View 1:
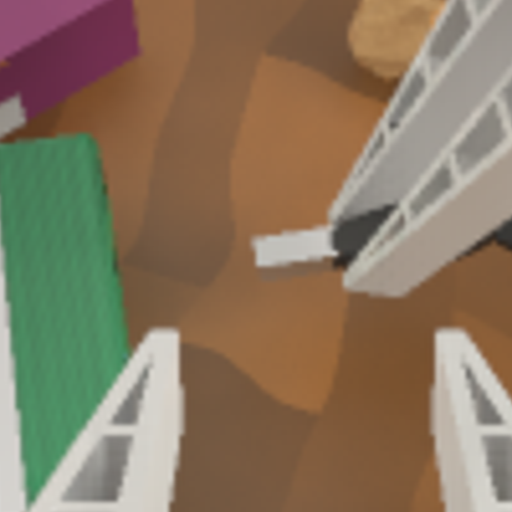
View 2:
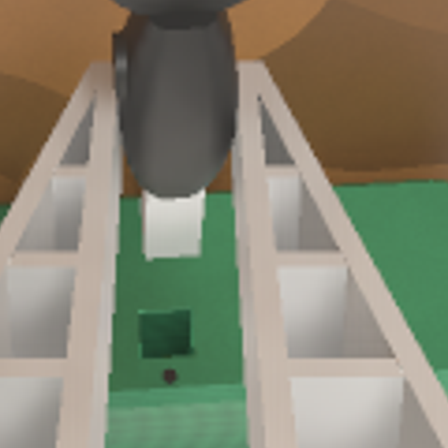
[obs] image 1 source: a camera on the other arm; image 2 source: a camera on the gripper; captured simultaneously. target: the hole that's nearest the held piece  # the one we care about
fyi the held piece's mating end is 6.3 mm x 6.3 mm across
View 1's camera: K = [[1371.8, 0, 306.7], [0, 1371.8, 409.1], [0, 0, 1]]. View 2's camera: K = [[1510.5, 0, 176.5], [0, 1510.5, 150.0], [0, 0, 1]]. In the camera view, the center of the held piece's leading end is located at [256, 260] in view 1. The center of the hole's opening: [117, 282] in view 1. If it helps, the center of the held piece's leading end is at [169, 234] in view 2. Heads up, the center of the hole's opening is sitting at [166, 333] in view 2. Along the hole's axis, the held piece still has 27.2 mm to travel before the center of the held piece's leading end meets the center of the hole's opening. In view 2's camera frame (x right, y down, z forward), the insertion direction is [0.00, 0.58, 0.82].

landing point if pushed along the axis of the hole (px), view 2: [170, 343]

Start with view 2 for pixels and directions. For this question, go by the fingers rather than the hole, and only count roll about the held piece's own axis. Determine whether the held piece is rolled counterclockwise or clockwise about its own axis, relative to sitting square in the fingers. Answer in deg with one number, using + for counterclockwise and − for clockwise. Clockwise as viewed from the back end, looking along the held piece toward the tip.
+5
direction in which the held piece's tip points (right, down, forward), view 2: [-0.03, 0.51, 0.86]
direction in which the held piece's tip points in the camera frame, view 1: [-0.99, 0.16, 0.00]
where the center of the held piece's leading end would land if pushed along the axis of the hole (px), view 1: [116, 280]
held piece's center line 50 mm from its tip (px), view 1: [511, 220]

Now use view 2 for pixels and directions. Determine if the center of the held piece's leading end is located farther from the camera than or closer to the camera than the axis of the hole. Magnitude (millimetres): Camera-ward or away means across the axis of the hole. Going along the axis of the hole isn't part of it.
closer, 1.5 mm

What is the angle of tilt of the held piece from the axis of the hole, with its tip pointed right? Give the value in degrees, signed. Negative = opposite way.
-2

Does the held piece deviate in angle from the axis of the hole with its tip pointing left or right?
left

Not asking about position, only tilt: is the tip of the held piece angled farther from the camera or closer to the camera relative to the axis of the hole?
farther
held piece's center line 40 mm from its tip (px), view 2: [179, 41]

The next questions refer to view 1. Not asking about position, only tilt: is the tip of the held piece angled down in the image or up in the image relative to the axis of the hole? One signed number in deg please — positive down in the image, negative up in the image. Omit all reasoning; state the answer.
+1

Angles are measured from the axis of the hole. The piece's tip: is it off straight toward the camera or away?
Away, by 5°.

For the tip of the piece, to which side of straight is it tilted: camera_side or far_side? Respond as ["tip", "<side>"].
["tip", "far_side"]
